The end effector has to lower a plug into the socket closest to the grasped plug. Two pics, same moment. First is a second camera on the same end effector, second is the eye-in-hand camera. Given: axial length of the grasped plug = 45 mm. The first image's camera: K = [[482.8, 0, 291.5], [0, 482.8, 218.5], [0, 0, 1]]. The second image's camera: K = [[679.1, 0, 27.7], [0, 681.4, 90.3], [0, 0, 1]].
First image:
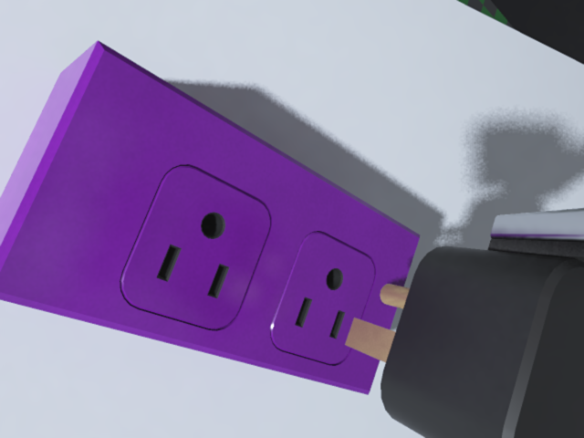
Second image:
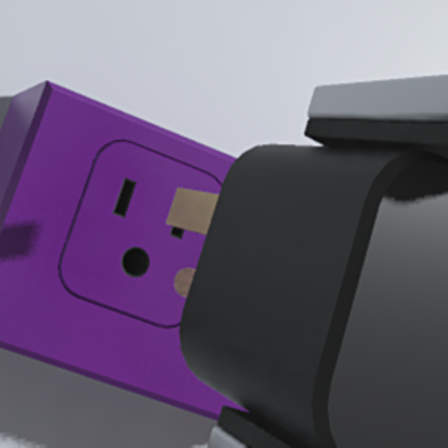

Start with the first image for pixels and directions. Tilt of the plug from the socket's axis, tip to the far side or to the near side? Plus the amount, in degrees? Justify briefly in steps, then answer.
If it were straight, the plug would be seen about 48° from end-on
It's seen about 41° from end-on
Its back end leans 48 - 41 = 7° to the near side, so its tip points to the far side
So: Far side, 7°
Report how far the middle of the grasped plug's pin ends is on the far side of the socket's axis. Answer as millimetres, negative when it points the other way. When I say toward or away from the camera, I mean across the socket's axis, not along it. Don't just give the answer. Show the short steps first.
The first image: tip at (378, 317), socket at (327, 300)
The second image: tip at (195, 247), socket at (145, 233)
Let g be the gap along the axis, d the offset away from the first image's camera, and s the offset downward in the first image
s ≈ 0.2 mm
In the first image it looks 12.5 mm out along the axis: 0.67 g + 0.74 d = 12.5
In the second image it looks 8.7 mm out along the axis: 0.38 g - 0.93 d + 0.02 s = 8.7
Solving: g = 20.0 mm, d = -1.2 mm
So: -1.2
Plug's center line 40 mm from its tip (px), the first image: (540, 370)
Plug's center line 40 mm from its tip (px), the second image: (388, 308)
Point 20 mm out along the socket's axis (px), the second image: (188, 246)
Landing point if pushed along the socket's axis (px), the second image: (150, 234)
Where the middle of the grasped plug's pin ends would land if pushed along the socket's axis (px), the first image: (323, 299)
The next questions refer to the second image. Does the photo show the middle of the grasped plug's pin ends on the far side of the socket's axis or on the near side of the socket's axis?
Far side
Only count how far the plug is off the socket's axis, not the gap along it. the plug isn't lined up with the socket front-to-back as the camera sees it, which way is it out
back, away from the camera
